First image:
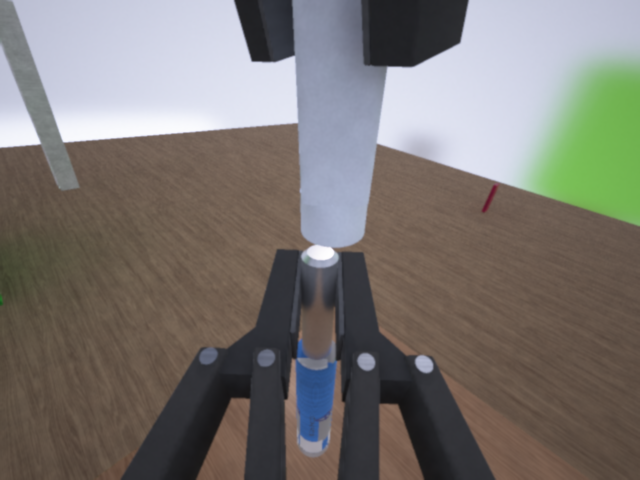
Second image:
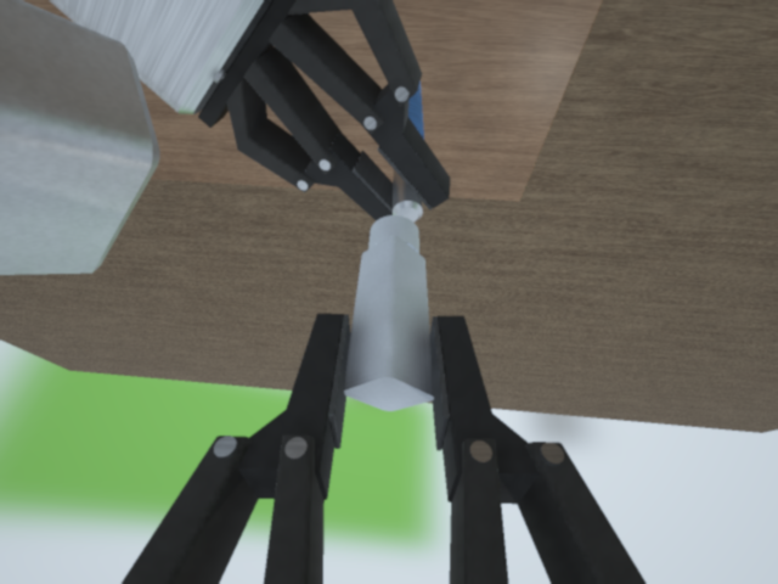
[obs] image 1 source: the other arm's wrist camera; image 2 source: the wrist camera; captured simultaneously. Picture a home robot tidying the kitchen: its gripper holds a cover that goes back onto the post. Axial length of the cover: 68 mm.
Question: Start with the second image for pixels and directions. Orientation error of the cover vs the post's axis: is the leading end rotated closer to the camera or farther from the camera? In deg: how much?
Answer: farther, 2°
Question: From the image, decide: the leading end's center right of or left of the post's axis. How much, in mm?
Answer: left, 5 mm
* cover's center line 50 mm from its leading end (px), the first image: [341, 36]
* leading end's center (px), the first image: [332, 230]
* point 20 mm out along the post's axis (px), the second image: [408, 251]
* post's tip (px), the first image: [320, 251]
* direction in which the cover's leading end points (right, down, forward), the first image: [-0.01, 0.83, 0.56]
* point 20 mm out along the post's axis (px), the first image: [322, 198]
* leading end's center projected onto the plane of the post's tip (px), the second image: [394, 214]
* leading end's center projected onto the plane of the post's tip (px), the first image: [330, 259]
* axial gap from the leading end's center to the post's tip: 11 mm
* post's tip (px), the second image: [407, 215]
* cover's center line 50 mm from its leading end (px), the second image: [390, 342]
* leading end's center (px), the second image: [394, 233]
